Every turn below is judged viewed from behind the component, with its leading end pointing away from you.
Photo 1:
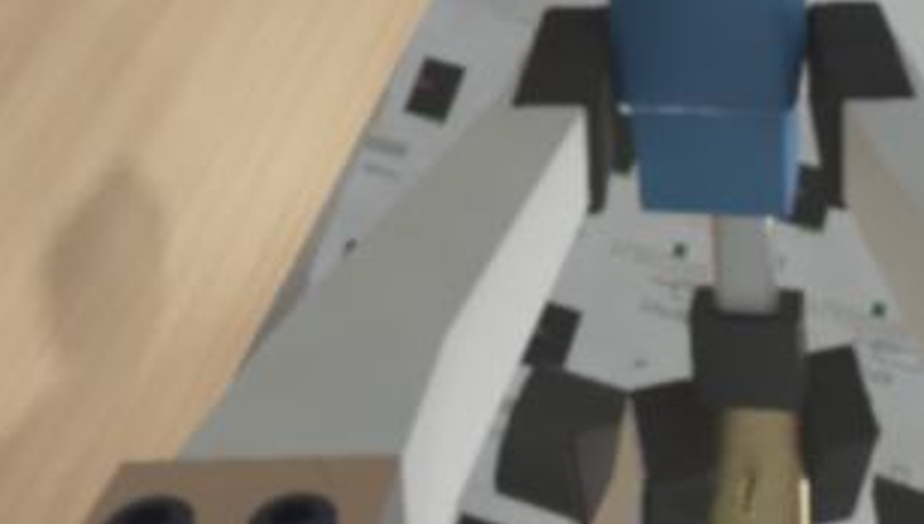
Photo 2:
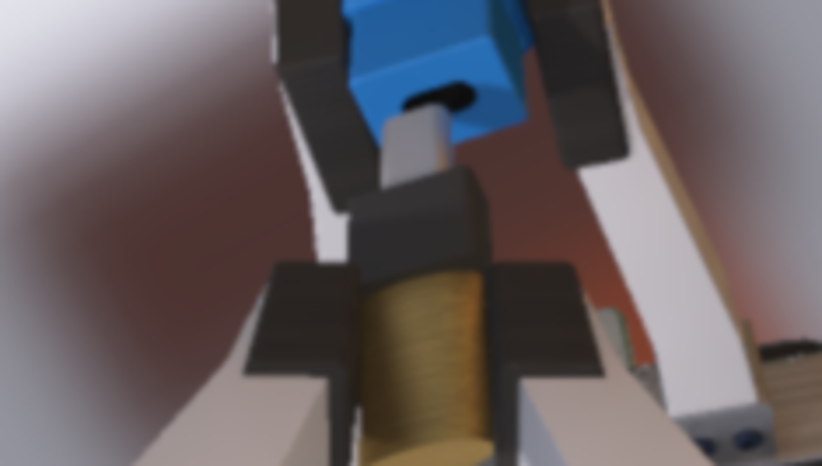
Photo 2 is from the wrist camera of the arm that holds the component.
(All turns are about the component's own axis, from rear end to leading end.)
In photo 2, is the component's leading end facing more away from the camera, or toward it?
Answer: Away
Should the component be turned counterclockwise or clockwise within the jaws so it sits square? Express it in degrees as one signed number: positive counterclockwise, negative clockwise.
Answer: -21
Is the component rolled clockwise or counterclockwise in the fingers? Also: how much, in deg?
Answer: Counterclockwise, 21°
